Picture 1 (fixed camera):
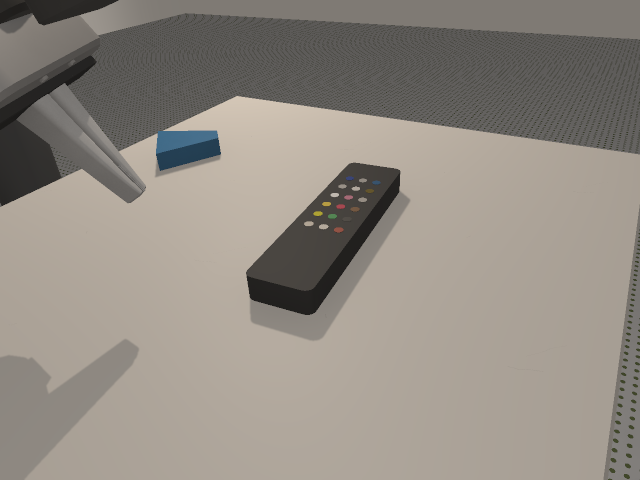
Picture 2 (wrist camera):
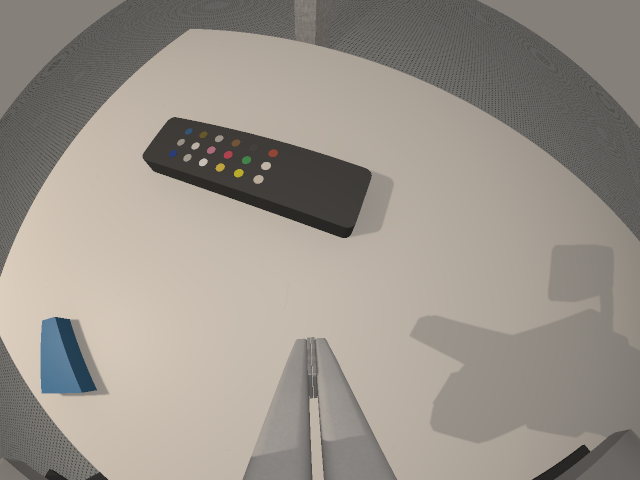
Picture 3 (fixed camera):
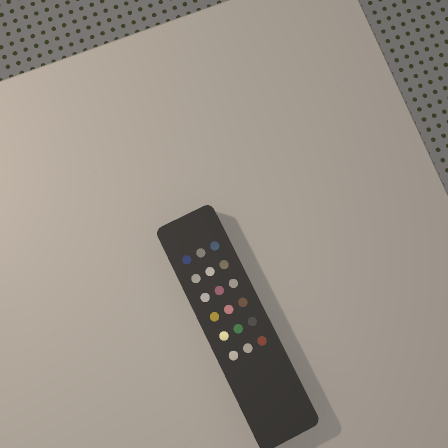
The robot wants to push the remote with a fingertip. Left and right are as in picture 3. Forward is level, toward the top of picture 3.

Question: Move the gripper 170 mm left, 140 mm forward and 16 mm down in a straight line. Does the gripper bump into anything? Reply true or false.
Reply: false
